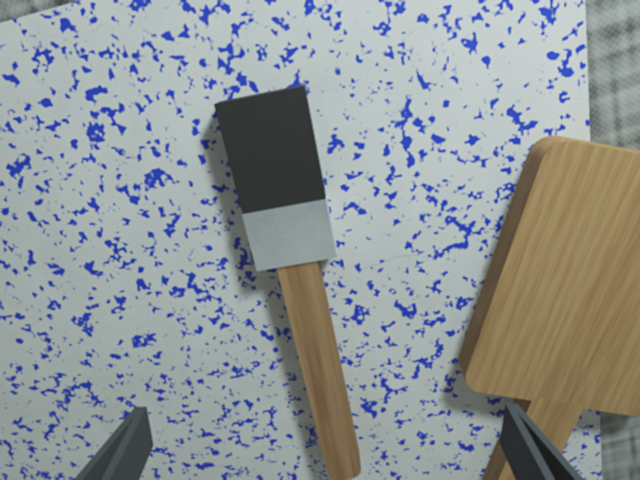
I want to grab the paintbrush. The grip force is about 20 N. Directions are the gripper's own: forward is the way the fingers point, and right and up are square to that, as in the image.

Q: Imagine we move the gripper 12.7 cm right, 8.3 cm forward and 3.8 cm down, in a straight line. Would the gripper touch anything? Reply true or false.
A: true
